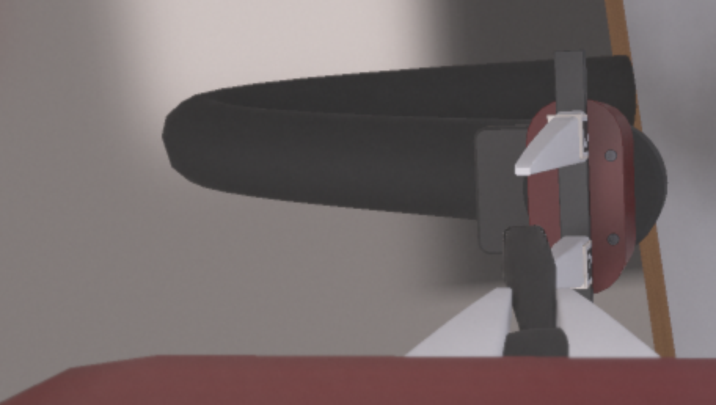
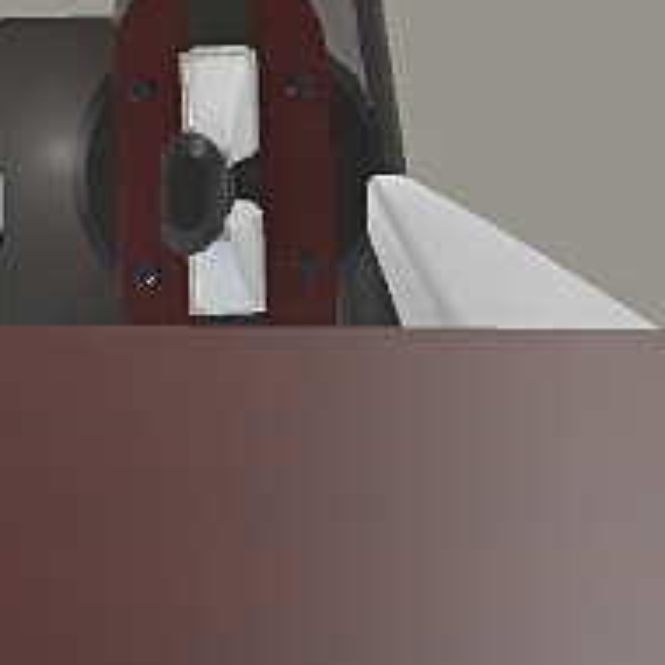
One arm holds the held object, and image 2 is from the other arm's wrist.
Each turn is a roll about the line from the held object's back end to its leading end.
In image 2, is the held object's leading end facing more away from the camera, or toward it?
Toward
